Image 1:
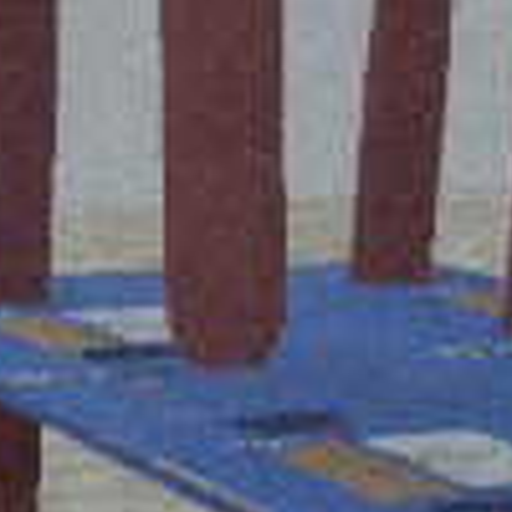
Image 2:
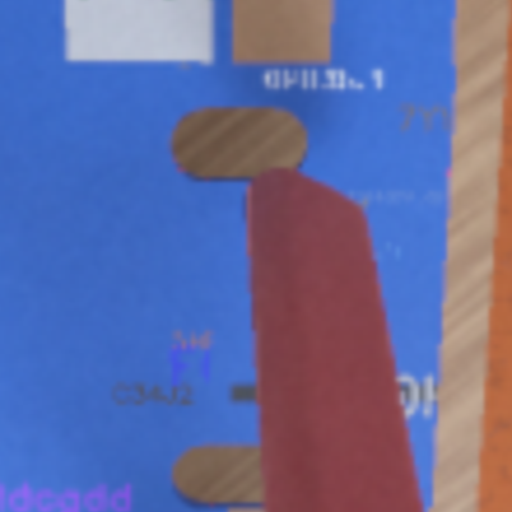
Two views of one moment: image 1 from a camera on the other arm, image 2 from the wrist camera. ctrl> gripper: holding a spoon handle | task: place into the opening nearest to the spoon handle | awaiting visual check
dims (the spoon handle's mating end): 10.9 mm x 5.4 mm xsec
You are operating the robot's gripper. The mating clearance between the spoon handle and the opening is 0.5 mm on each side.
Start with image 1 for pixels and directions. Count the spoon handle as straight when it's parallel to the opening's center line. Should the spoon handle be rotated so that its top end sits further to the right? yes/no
yes

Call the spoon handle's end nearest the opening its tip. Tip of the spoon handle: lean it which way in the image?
Left

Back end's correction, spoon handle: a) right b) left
a

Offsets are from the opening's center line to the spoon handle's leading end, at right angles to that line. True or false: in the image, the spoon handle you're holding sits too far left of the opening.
True

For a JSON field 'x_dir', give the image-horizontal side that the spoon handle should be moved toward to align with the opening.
right

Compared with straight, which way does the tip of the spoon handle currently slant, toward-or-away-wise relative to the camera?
Toward the camera
